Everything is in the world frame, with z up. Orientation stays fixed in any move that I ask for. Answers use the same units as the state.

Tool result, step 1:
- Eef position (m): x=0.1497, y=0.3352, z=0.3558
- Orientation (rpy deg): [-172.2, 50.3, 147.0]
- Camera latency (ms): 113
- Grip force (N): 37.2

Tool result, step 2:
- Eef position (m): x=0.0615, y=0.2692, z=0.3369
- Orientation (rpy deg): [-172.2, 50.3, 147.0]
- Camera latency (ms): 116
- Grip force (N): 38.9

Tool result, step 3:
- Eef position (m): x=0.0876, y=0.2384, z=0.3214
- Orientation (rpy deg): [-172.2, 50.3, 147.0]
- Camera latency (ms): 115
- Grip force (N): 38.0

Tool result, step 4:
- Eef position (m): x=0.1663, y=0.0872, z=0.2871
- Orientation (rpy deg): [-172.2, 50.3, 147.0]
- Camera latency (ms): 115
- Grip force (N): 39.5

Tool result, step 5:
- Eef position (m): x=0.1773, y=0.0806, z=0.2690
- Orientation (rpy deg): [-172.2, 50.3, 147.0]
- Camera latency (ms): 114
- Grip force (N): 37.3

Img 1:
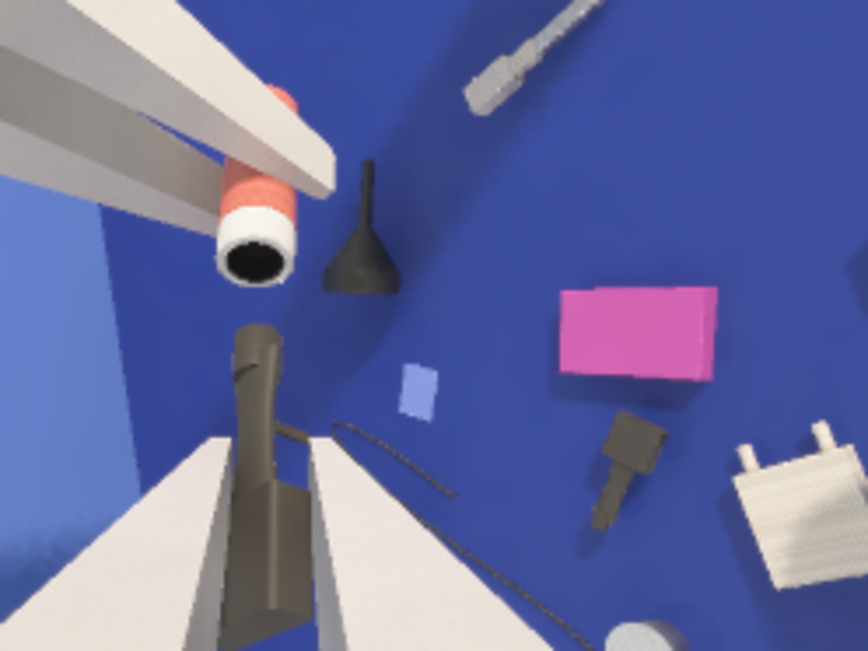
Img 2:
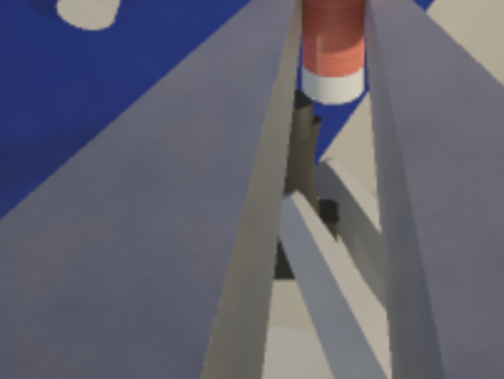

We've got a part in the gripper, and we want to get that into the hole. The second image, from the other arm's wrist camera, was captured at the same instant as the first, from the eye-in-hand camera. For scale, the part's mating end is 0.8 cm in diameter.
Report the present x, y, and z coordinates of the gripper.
x=0.1773, y=0.0806, z=0.2690

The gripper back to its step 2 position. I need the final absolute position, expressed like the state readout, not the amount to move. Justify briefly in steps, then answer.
Now at x=0.1773, y=0.0806, z=0.2690
Move by x=-0.1158, y=0.1886, z=0.0679
x: 0.1773 - 0.1158 = 0.0615
y: 0.0806 + 0.1886 = 0.2692
z: 0.2690 + 0.0679 = 0.3369
Answer: x=0.0615, y=0.2692, z=0.3369
